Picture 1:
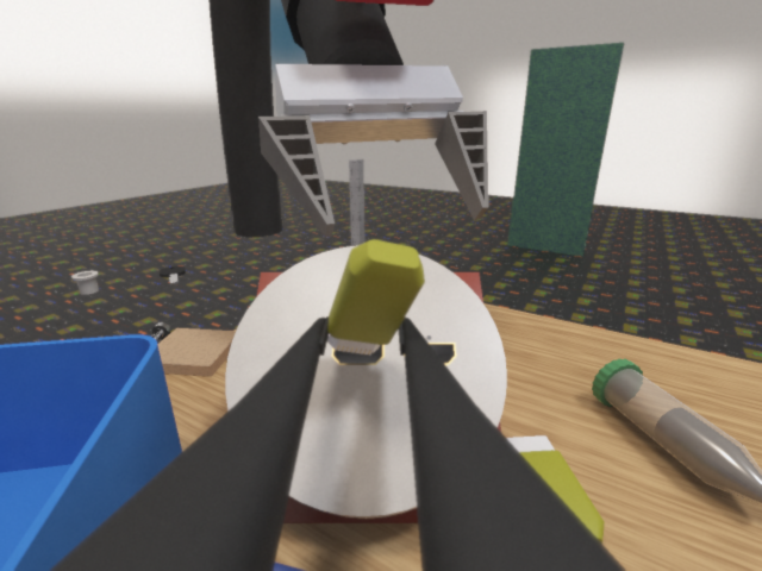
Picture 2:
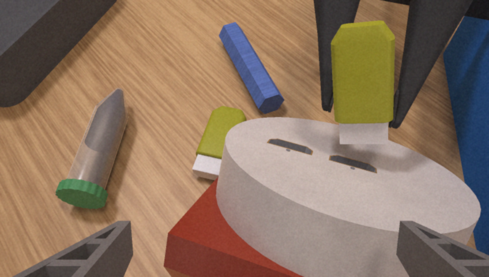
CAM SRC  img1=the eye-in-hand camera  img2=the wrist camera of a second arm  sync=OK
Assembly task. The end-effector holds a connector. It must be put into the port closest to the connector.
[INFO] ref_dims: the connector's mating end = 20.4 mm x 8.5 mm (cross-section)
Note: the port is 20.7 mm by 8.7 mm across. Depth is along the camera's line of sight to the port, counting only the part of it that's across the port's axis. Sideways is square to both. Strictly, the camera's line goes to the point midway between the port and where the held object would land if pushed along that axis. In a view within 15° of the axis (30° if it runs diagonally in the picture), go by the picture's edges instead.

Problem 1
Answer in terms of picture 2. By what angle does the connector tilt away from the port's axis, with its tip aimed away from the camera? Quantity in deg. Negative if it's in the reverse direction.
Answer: 12
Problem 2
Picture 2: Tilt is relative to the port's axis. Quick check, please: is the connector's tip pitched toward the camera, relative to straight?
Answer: No
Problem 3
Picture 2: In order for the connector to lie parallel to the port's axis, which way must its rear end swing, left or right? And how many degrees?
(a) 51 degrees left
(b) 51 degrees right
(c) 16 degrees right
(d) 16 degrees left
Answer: c
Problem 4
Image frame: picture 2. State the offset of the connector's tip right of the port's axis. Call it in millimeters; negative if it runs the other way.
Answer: 1.5
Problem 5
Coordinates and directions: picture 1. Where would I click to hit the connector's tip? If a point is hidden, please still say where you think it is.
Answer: (352, 343)
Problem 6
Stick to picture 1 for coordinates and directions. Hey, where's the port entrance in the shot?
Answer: (358, 353)
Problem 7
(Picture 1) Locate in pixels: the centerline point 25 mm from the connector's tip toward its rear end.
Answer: (370, 305)
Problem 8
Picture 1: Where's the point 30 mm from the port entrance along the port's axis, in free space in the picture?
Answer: (354, 322)
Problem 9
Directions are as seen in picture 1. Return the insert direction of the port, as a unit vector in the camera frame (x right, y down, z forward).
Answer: [0.00, 0.51, 0.86]
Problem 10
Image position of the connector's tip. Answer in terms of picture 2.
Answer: (363, 140)
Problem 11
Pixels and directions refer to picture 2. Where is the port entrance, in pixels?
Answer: (352, 162)
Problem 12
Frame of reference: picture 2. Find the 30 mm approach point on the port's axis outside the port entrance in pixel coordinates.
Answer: (372, 101)
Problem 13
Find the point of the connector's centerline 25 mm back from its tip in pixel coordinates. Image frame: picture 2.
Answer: (362, 88)
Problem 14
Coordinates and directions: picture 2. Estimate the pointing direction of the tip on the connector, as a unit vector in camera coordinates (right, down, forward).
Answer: [0.15, 0.89, 0.43]
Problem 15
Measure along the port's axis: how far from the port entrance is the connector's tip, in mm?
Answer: 11.9 mm
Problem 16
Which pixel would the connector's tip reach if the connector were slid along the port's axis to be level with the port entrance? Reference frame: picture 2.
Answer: (356, 163)
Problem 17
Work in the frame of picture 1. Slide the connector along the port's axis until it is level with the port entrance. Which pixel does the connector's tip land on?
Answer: (354, 354)
